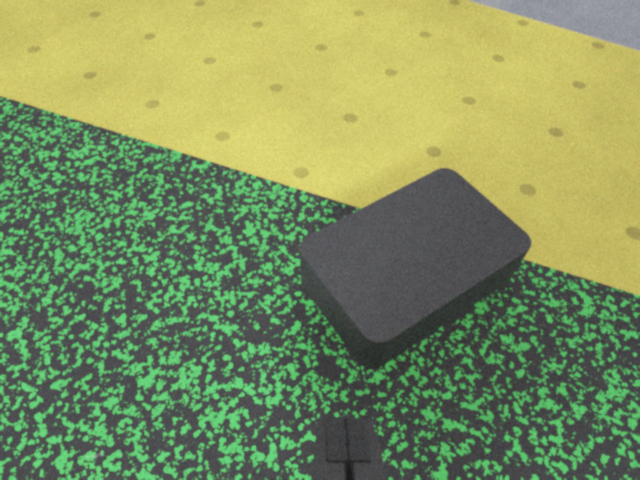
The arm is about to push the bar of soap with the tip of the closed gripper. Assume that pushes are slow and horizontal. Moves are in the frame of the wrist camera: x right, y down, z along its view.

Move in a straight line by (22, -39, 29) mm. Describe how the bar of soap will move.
It slides along with almost no turn.
